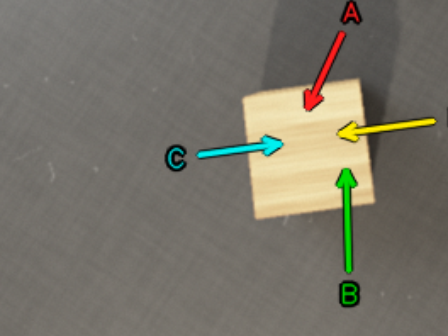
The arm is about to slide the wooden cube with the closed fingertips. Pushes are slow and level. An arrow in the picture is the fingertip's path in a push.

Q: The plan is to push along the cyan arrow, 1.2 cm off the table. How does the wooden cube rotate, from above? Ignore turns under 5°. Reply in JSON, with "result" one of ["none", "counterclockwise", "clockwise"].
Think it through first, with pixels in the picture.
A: The push goes from (199, 154) to (278, 144).
In the picture, it goes mostly right.
The center of mass is at (312, 142).
The push's line passes through the center of mass.
Pushing right, through the center of mass, slides it with almost no turn.
Answer: {"result": "none"}
